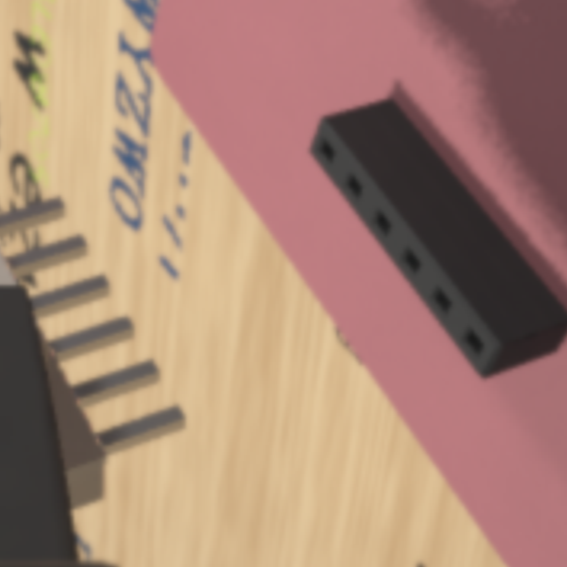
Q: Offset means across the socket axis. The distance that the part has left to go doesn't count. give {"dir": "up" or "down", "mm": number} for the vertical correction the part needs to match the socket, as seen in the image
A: {"dir": "down", "mm": 2.4}

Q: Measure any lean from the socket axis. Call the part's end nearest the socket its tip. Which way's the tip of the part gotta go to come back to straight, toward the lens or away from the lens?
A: Away

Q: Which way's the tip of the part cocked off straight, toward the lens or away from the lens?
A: Toward

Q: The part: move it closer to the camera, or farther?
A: Farther

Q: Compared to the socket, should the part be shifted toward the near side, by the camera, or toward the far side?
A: Toward the far side, 3.8 mm.
